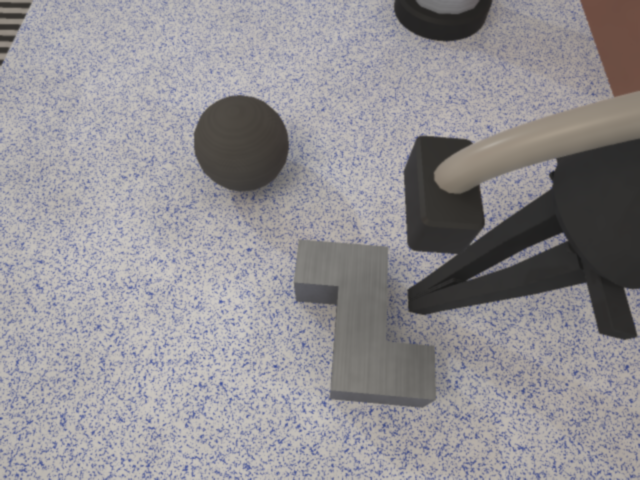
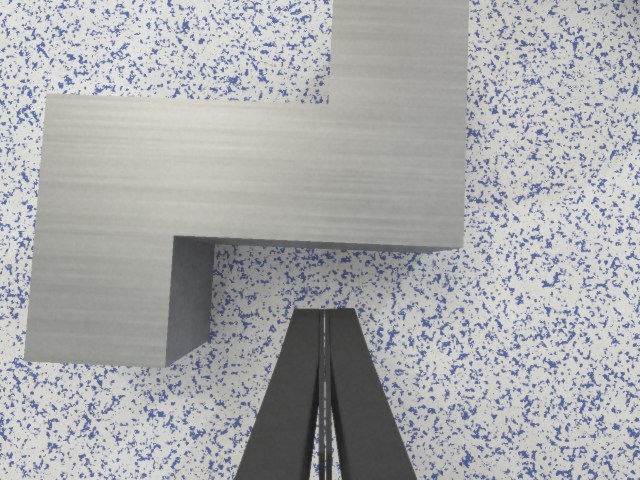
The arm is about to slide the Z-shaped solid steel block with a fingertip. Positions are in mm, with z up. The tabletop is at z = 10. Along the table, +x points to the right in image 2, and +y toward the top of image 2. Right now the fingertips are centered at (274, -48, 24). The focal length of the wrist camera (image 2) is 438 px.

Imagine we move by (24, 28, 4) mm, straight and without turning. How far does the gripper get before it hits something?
About 19 mm

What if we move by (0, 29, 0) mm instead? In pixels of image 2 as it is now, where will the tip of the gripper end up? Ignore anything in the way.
(324, 216)
